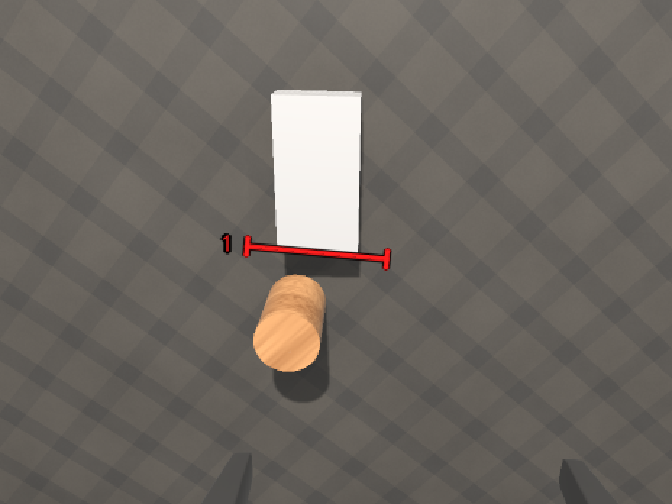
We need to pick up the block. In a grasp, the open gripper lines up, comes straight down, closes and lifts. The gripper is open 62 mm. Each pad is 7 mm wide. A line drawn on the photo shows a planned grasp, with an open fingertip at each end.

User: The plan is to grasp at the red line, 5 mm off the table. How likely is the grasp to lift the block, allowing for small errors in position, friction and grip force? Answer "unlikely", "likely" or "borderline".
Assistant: unlikely
